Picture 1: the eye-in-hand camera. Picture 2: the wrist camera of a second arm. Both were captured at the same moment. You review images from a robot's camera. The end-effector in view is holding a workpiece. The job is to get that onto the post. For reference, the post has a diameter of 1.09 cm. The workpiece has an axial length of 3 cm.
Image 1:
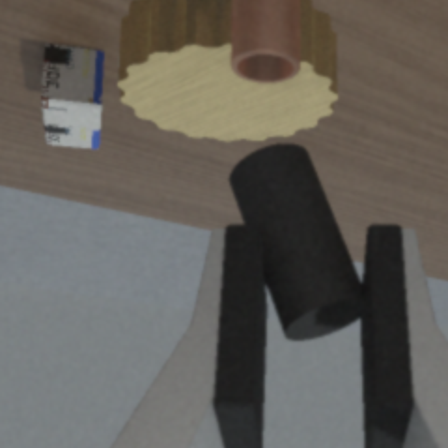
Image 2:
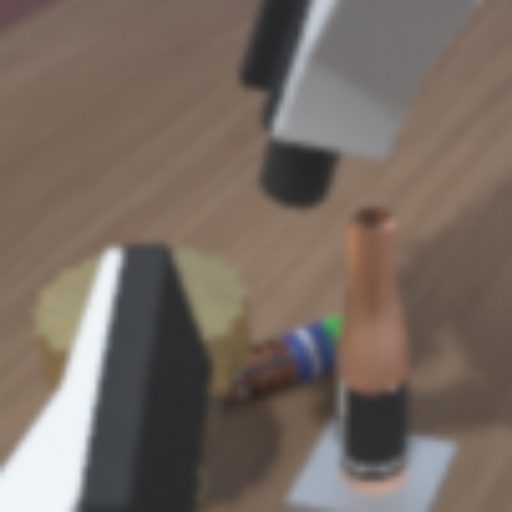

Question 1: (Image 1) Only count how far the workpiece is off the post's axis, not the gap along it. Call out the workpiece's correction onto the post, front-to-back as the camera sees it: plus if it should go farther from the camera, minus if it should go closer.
-16.4 mm

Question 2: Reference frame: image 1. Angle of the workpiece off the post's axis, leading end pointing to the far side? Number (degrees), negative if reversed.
11

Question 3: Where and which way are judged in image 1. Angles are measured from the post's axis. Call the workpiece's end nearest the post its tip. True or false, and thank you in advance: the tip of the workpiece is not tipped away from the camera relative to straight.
False

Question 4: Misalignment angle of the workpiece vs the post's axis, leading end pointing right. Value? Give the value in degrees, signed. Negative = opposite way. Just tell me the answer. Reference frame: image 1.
-19

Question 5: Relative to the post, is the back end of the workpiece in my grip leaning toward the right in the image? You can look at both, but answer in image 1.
Yes

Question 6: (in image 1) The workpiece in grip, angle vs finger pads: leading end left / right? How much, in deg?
Left, 20 degrees
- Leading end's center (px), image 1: (269, 168)
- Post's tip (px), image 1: (265, 68)
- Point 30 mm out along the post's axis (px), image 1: (263, 254)
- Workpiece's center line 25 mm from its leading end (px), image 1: (317, 294)
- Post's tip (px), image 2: (371, 217)
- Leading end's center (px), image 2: (293, 184)
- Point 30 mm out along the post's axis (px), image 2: (371, 86)
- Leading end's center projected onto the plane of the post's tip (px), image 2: (295, 227)
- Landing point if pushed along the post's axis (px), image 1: (269, 112)
